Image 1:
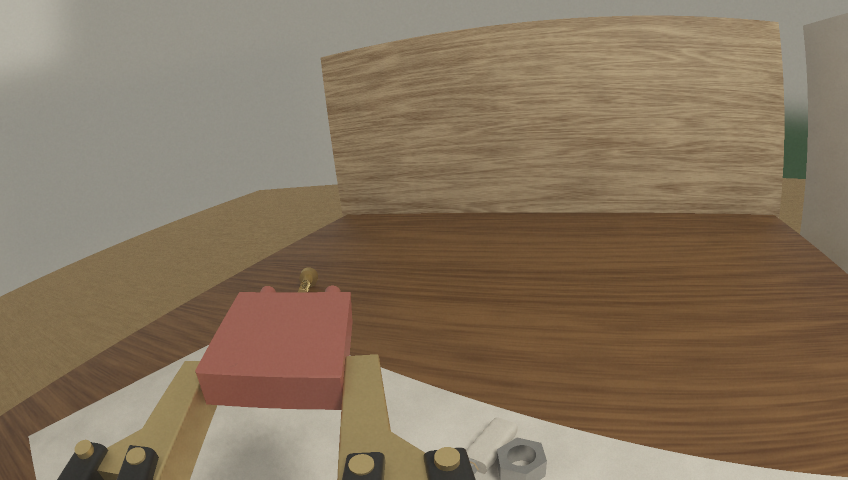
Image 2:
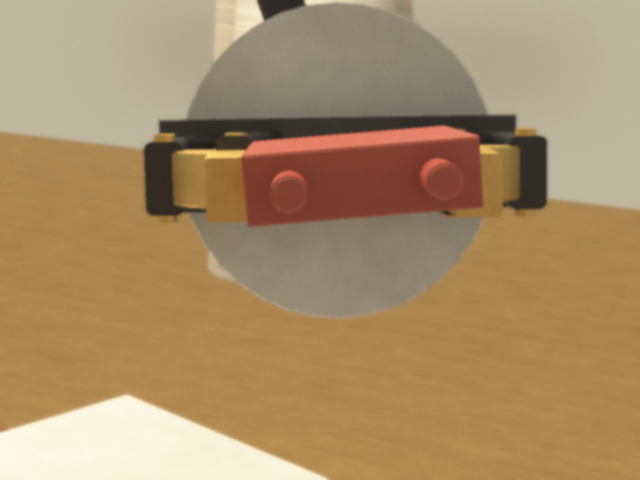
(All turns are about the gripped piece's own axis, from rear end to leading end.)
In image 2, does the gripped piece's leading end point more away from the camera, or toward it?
toward
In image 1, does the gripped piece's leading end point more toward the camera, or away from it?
away
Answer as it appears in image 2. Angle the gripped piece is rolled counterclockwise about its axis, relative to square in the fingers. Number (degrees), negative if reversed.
3.8
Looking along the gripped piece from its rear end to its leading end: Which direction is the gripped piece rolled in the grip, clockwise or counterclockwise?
clockwise
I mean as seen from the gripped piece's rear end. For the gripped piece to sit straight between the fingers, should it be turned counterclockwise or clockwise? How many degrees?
counterclockwise, 3.8°
